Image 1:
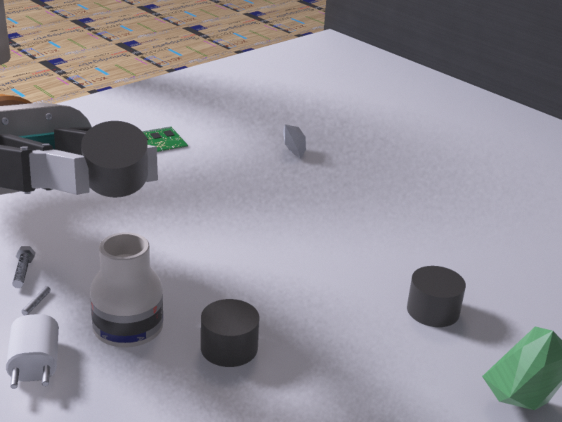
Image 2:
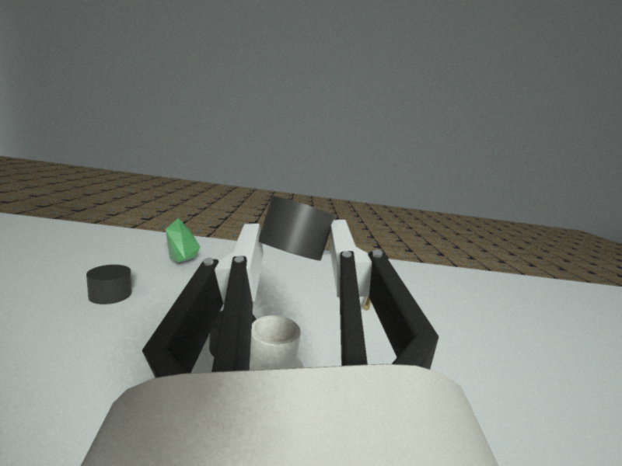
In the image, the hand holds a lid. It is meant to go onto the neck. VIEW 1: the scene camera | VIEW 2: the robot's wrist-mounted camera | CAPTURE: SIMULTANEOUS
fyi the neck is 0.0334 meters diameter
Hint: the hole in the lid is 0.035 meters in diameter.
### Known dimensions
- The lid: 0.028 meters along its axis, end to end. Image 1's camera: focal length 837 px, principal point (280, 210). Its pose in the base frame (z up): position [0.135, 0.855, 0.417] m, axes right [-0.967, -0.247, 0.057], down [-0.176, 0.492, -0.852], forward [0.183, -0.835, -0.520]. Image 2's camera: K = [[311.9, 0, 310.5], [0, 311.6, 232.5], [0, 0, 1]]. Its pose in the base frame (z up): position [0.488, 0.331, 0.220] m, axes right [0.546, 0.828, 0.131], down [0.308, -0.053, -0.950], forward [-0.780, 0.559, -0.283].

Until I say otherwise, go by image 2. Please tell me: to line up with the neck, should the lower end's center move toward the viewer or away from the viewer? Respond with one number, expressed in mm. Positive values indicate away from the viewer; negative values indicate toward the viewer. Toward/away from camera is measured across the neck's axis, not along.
1
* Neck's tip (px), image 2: (275, 328)
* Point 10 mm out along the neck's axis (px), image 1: (123, 232)
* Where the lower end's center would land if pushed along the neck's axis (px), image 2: (280, 330)
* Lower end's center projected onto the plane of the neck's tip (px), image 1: (120, 246)
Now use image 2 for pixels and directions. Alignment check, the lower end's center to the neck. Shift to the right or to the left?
Left
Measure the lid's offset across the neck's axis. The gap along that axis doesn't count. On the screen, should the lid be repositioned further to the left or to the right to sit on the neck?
It should be repositioned further to the left.
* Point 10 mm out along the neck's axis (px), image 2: (277, 315)
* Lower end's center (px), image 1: (116, 173)
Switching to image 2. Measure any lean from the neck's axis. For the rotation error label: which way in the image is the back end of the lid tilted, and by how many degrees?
Right, 11°
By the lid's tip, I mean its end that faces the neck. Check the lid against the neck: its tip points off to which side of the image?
Left
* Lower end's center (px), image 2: (289, 250)
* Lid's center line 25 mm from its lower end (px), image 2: (302, 211)
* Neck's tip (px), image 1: (124, 245)
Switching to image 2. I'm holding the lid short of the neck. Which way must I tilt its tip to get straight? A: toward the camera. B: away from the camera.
B
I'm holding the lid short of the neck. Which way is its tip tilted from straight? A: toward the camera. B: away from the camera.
A
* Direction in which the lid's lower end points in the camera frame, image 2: [-0.30, 0.95, -0.02]
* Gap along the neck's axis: 56 mm
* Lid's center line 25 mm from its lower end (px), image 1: (114, 146)
